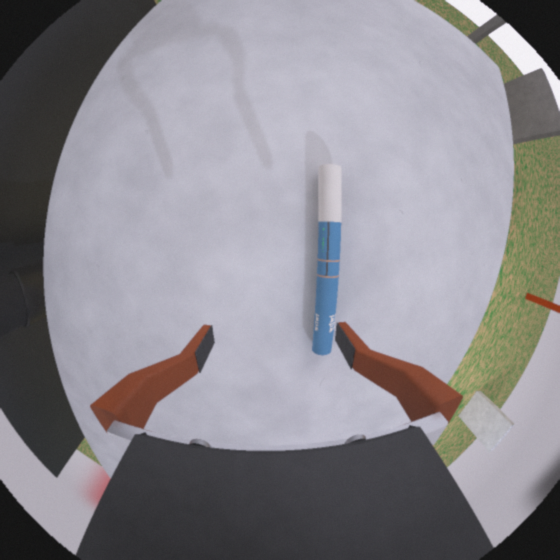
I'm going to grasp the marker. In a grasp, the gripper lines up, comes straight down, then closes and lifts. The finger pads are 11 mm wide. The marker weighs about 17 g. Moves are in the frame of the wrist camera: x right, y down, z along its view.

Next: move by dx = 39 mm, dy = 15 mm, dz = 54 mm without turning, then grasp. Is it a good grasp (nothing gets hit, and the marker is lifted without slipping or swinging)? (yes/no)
yes

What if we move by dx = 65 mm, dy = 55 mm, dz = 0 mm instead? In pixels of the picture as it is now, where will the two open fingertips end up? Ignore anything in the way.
(326, 417) and (415, 398)

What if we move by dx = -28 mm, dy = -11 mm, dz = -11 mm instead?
(159, 314) and (286, 315)

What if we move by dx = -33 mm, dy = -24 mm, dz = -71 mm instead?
(55, 298) and (269, 303)
